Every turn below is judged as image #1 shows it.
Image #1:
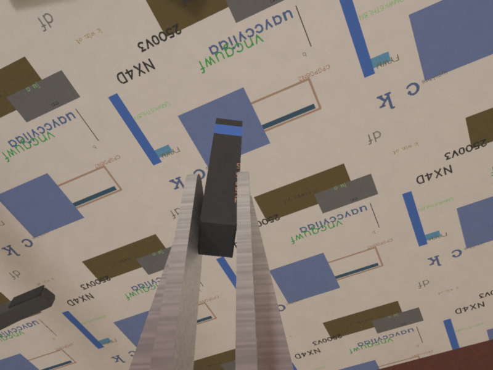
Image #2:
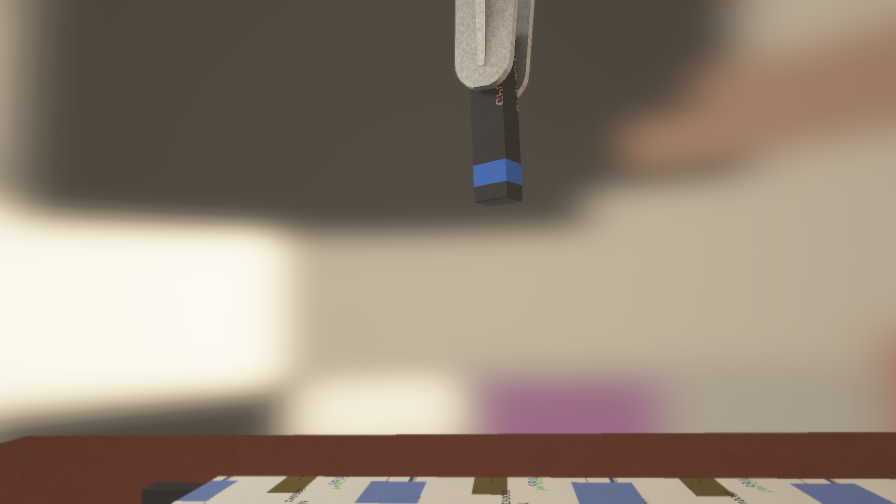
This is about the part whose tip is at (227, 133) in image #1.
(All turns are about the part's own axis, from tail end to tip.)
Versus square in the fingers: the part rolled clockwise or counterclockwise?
clockwise

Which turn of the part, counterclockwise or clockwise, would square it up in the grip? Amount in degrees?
10° counterclockwise

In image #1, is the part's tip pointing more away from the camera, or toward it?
away
